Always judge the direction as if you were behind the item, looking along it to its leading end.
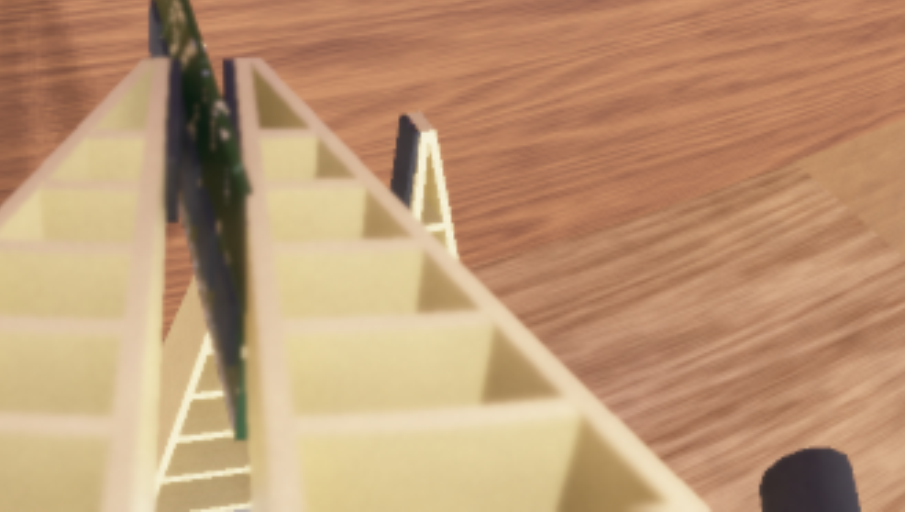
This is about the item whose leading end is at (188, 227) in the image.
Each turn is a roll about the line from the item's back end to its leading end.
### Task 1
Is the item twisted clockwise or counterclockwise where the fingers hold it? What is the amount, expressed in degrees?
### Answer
9 deg counterclockwise

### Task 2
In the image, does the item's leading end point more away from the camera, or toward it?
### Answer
Away
